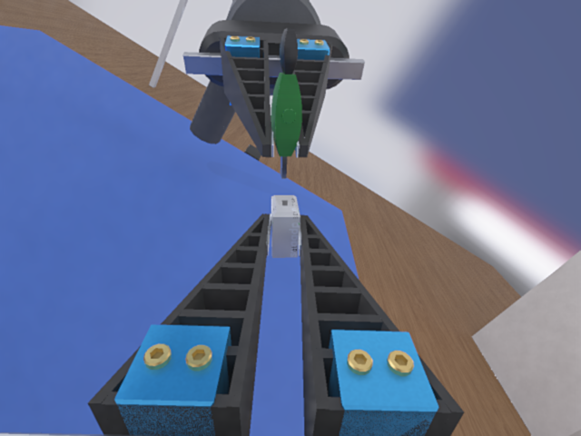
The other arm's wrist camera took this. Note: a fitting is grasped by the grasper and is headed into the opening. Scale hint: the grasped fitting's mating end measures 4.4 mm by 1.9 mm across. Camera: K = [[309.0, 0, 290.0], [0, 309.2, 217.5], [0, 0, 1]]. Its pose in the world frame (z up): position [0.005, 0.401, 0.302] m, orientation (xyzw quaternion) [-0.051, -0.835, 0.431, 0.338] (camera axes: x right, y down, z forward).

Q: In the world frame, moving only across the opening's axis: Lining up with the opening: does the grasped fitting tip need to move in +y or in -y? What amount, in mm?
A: +y, 2.0 mm
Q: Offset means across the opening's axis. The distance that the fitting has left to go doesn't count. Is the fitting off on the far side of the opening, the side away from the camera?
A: Yes
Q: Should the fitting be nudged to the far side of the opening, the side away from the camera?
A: No
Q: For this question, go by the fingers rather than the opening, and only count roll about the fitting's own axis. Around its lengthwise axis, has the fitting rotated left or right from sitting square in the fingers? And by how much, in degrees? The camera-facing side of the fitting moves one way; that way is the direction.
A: Unclear from this view: probably between 25° left and 17° right. A closer look or another angle would help.
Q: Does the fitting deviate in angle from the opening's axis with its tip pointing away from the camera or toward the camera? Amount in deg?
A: toward, 3°
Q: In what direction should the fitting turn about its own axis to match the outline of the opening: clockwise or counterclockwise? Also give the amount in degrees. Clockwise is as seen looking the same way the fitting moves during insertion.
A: Hard to tell from this view: probably between 20° clockwise and 23° counterclockwise. I'd look again from closer, or from another side.
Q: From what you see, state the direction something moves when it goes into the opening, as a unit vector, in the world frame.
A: [-0.46, 0.16, -0.87]
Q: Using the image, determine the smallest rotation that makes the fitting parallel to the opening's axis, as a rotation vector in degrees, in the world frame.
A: [-2, 1, 1]
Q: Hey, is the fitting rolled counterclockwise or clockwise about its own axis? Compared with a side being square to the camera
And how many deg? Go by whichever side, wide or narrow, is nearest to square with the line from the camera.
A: Unclear from this view: somewhere between 26° clockwise and 16° counterclockwise. I'd look again from closer, or from another side.
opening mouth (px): (285, 202)
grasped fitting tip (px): (283, 176)
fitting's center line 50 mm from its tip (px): (289, 32)
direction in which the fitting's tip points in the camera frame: [-0.05, 0.87, 0.48]
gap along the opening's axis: 11.0 mm
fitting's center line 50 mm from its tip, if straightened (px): (287, 32)
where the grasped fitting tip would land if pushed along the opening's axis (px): (282, 200)
